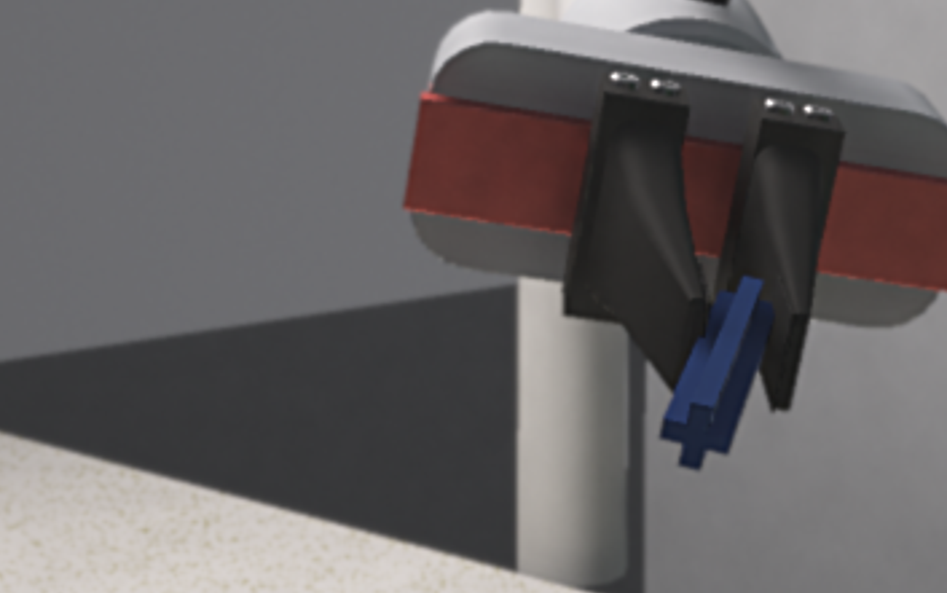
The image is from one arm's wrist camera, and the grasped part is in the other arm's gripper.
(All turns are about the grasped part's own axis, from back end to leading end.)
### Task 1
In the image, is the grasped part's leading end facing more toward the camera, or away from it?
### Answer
toward
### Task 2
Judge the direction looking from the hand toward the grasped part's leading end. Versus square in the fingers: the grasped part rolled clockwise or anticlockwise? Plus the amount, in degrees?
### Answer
0°
